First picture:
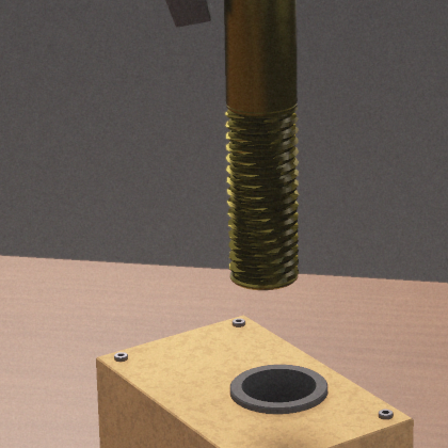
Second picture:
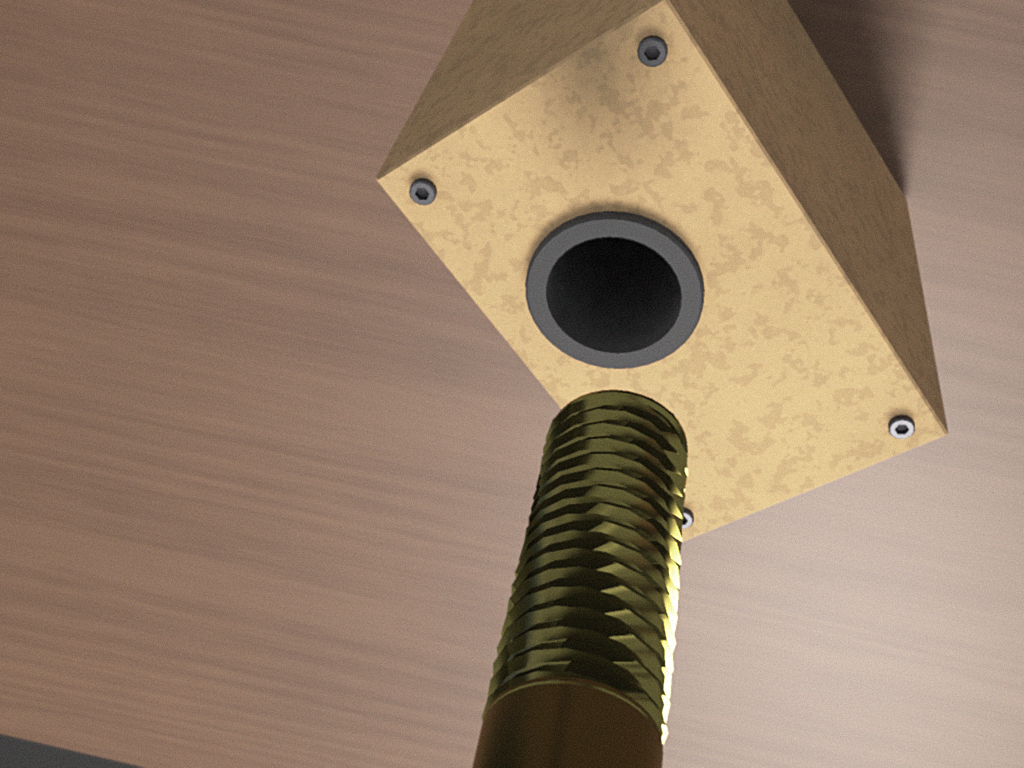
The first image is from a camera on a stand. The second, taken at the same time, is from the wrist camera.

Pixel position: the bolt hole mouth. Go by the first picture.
(278, 385)

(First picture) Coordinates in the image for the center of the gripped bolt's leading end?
(264, 277)

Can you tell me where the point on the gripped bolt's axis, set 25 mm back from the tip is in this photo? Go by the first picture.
(262, 194)

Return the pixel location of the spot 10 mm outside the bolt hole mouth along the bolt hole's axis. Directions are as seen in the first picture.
(278, 353)

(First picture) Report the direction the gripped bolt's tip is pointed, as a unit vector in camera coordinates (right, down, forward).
[0.00, 0.95, 0.30]

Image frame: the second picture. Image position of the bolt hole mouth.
(613, 296)

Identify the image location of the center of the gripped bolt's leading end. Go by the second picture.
(618, 443)

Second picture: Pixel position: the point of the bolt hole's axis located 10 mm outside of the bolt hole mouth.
(606, 331)

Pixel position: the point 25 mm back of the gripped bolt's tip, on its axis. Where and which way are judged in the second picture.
(598, 570)

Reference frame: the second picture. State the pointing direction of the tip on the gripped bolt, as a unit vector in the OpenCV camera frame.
[0.16, -0.58, 0.80]

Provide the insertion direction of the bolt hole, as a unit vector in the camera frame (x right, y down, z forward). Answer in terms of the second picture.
[0.16, -0.58, 0.80]

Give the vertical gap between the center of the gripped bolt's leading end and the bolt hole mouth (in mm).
31

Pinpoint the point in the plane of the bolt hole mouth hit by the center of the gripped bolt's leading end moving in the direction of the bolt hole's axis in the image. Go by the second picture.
(637, 321)

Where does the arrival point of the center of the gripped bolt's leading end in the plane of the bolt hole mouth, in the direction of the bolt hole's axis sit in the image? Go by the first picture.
(265, 378)

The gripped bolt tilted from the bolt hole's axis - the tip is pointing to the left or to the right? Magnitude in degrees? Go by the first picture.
0.1° right

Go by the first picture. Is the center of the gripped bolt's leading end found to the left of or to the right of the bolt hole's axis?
Left

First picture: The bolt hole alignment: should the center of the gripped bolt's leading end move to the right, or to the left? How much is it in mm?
4 mm right

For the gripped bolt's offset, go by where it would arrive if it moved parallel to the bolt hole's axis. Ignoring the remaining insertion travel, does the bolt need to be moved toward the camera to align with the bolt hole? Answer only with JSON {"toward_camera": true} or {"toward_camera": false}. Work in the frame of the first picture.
{"toward_camera": true}

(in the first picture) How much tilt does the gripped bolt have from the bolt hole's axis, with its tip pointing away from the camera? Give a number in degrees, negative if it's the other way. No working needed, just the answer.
-0.1

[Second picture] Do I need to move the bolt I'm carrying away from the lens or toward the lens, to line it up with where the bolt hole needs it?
I need to move it toward the lens.

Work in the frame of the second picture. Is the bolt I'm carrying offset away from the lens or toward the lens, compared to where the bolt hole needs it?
It's offset away from the lens.
